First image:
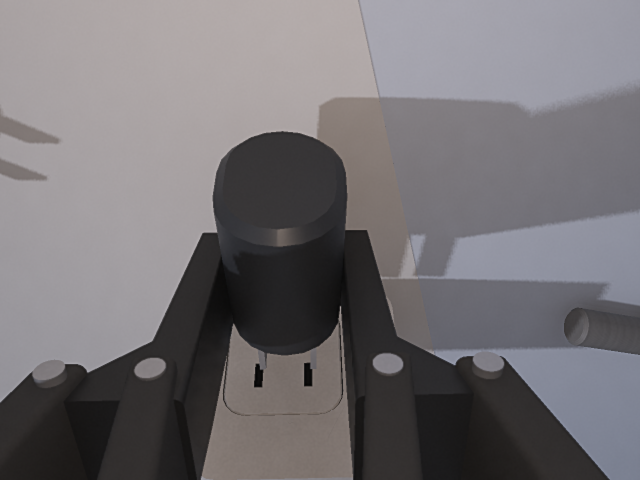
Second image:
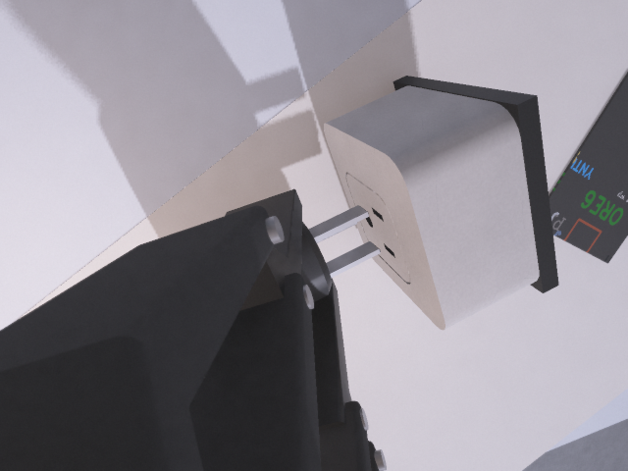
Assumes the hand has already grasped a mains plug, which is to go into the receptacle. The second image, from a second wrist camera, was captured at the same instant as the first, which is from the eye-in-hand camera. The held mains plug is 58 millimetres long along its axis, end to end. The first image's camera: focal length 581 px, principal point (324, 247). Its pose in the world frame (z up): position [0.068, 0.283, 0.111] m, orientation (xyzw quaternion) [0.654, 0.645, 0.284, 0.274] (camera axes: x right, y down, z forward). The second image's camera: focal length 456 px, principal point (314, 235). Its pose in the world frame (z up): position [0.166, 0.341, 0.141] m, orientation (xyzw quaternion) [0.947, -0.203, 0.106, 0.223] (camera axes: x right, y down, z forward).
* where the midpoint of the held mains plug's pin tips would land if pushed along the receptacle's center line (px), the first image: (289, 347)
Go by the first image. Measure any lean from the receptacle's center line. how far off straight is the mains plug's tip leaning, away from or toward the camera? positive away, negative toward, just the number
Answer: +3°
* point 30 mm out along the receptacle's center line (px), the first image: (276, 284)
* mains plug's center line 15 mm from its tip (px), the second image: (318, 244)
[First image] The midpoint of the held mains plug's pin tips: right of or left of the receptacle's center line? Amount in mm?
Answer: right, 1.7 mm
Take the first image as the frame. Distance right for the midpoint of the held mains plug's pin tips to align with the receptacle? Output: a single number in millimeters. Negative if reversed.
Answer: -1.7
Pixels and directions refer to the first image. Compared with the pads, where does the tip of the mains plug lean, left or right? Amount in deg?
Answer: left, 1 degree
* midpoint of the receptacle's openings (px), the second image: (376, 226)
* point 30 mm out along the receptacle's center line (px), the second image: (285, 271)
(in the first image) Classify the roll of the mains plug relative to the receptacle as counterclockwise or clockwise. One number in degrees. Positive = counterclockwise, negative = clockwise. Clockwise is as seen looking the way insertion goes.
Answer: 0
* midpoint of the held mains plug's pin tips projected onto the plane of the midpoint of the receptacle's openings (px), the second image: (370, 219)
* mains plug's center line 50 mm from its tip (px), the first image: (281, 207)
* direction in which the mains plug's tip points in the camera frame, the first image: [-0.02, 0.65, 0.76]
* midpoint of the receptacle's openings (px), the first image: (284, 357)
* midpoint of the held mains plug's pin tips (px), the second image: (362, 222)
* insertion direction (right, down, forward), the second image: [0.89, -0.43, 0.11]
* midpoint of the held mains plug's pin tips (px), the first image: (289, 341)
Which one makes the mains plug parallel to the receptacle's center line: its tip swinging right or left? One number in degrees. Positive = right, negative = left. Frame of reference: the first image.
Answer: +1
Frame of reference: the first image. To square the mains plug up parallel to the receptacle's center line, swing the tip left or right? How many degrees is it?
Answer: right, 1 degree
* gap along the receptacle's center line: 2.7 mm
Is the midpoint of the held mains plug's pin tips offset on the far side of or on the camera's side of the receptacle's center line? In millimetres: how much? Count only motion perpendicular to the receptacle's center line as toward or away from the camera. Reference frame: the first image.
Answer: far side, 3.0 mm
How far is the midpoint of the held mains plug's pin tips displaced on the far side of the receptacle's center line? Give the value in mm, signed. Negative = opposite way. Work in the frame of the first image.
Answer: +3.0
